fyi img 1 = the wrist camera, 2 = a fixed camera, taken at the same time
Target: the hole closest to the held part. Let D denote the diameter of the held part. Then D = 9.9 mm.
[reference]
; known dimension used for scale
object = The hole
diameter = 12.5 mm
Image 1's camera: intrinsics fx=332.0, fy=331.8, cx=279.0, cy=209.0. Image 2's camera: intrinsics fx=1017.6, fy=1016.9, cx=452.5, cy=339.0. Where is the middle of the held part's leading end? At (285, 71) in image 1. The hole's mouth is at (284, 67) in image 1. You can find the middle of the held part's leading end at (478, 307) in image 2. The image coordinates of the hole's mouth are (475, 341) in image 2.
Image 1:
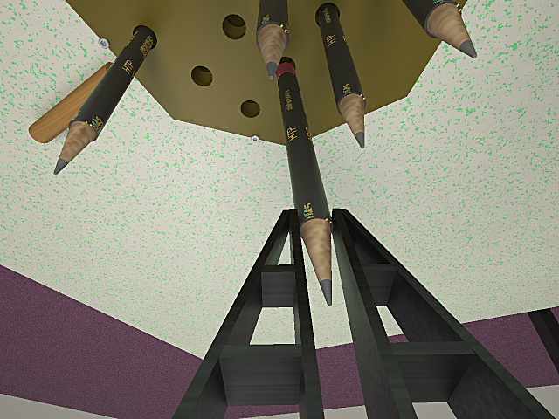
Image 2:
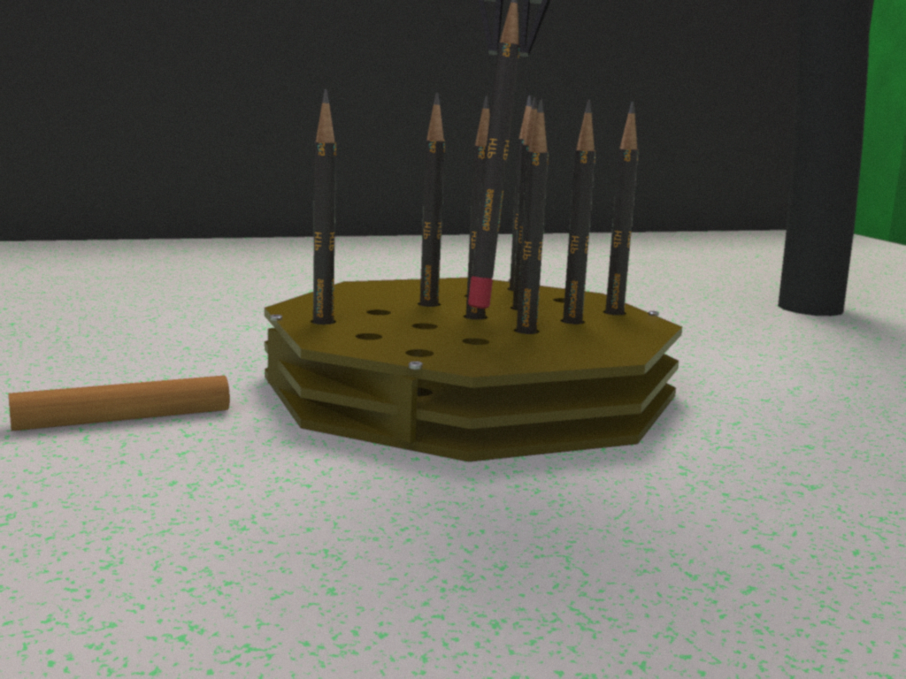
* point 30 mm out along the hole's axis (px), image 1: (285, 94)
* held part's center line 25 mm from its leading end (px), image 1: (289, 91)
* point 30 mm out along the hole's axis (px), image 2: (479, 276)
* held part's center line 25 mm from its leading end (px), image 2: (485, 252)
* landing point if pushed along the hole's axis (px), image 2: (477, 338)
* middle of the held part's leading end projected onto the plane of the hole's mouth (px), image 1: (285, 58)
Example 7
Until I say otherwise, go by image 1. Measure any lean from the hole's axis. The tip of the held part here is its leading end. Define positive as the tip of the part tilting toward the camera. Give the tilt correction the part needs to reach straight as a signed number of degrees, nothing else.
5
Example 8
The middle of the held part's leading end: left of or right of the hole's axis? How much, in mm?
0 mm
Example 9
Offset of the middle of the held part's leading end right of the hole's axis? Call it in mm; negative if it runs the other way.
0
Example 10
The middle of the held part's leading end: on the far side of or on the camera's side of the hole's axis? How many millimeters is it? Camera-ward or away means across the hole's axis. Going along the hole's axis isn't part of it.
5 mm to the camera's side
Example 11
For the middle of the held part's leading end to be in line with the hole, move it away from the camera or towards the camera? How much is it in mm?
5 mm away
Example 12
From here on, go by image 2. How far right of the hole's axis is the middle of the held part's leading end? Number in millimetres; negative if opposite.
1
